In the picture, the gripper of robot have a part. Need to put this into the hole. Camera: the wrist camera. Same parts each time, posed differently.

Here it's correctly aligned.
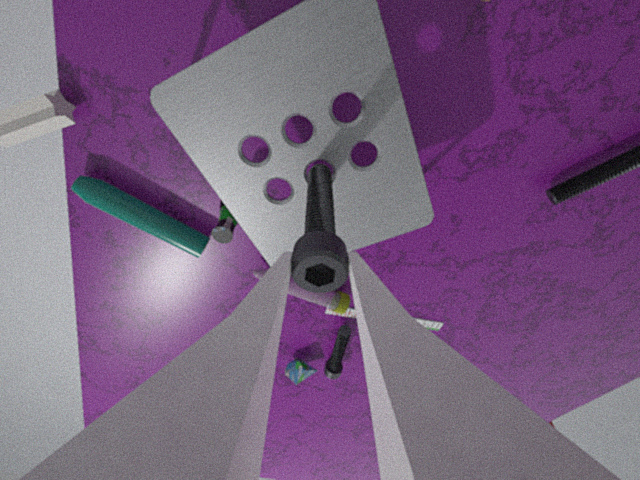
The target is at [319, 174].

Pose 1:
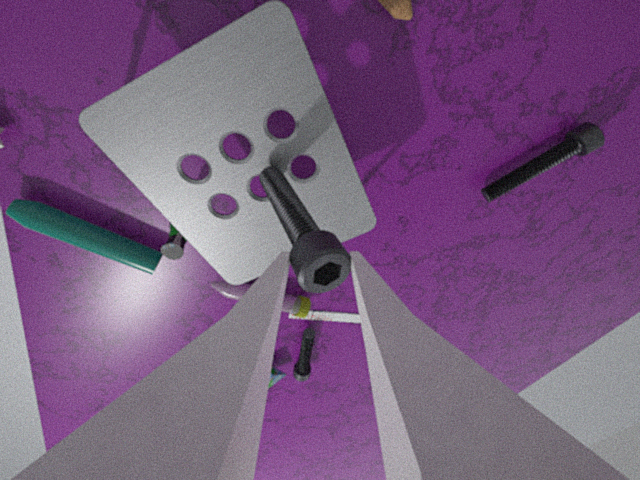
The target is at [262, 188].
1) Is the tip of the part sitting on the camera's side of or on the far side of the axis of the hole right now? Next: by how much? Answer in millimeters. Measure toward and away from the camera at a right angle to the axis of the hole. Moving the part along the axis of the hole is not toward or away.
camera's side, 12 mm

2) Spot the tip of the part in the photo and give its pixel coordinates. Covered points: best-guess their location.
[271, 176]

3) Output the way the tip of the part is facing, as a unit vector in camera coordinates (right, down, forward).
[-0.36, -0.58, 0.73]

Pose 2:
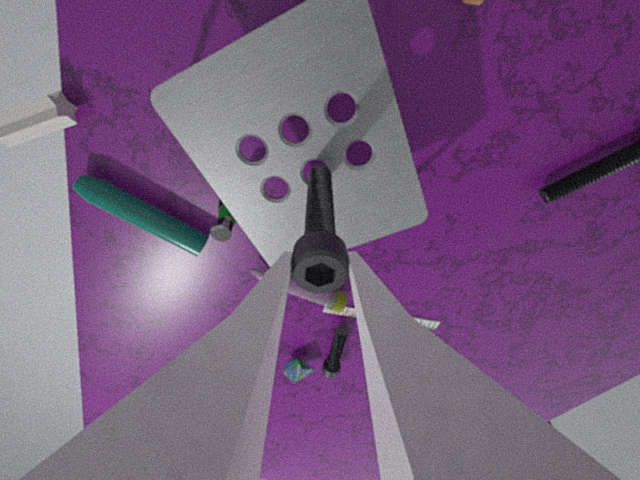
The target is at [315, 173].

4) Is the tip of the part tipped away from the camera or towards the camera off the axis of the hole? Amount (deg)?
0.0°

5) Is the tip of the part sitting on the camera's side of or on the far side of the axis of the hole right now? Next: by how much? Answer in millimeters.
camera's side, 1 mm

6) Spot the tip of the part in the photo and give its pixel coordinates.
[319, 175]

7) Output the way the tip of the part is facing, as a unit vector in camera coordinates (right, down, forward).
[0.00, -0.60, 0.80]

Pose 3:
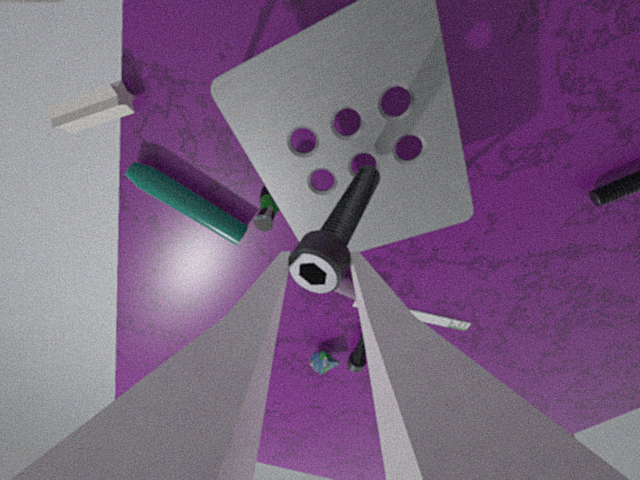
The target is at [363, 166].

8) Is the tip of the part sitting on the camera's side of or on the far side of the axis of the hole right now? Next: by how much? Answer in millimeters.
far side, 1 mm

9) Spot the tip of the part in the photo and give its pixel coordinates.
[368, 176]

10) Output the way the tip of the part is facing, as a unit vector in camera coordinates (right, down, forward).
[0.36, -0.58, 0.73]
